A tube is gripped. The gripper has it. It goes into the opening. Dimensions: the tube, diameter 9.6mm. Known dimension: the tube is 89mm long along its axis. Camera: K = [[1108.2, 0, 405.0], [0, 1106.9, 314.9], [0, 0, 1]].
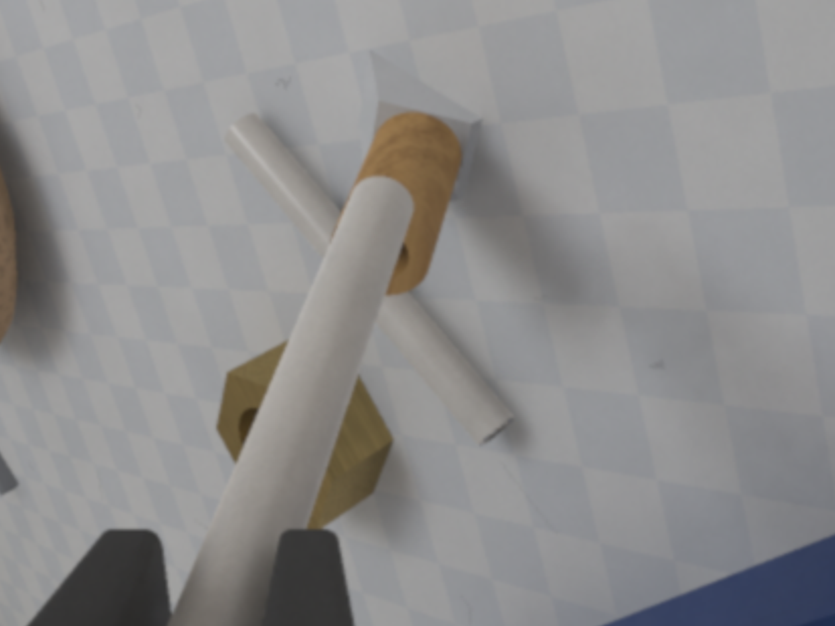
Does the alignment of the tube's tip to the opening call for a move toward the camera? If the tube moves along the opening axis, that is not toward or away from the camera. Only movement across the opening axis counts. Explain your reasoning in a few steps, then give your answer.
Tip at (382,203), opening at (379,254)
Gap along the axis ≈ 8.9 mm
Pushed straight in, it lands at (393,173)
Its miss has a component of 80.4 px toward the camera
Scale that way ≈ 5.06 px/mm
Offset = 80.4 / 5.06 = 15.9 mm
Answer: No
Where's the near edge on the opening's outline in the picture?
(388,231)
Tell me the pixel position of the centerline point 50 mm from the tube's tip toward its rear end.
(293,434)
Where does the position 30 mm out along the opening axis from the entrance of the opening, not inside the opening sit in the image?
(336,372)
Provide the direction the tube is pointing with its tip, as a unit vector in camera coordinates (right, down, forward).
[0.19, -0.61, 0.77]
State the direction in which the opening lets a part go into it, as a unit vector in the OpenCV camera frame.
[0.19, -0.61, 0.77]
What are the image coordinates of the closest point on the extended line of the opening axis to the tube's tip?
(368,285)
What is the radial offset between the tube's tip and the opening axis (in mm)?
16.1 mm
